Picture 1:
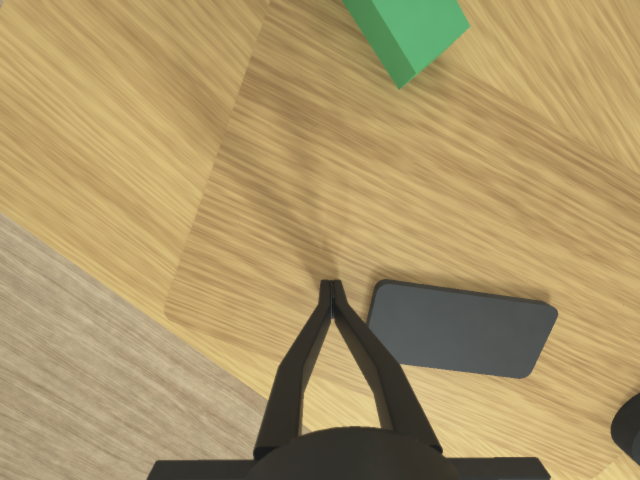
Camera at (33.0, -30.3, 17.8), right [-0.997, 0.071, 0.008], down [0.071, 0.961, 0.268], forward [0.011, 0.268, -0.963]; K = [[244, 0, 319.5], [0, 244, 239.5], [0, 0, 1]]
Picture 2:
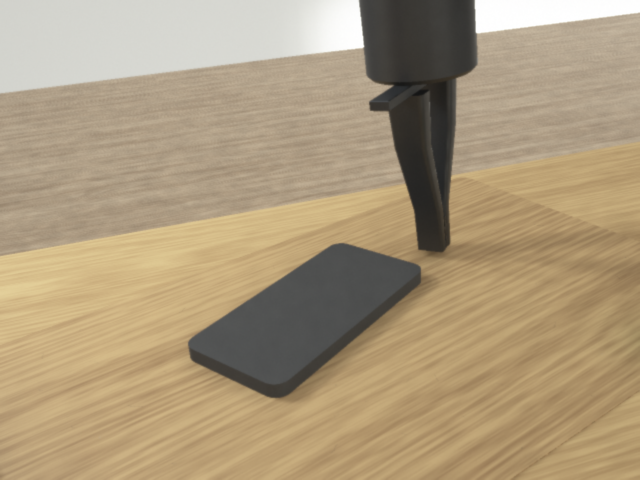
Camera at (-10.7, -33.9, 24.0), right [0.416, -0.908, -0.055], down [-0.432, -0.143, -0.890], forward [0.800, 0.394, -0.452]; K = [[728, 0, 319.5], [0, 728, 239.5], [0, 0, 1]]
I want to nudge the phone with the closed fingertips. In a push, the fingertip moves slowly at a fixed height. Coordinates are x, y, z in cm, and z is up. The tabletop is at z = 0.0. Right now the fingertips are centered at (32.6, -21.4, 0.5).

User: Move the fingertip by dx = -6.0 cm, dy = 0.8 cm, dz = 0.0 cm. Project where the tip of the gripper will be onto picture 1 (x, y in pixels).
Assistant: (406, 294)

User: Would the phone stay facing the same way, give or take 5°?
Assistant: No
